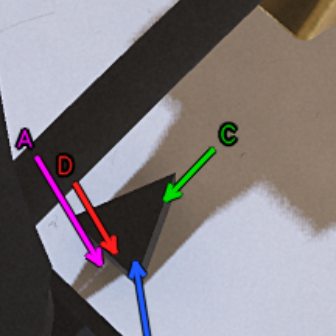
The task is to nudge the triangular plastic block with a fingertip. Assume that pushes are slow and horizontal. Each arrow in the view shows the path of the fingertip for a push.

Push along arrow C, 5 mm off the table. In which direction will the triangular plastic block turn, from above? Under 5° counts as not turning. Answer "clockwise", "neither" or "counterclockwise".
neither
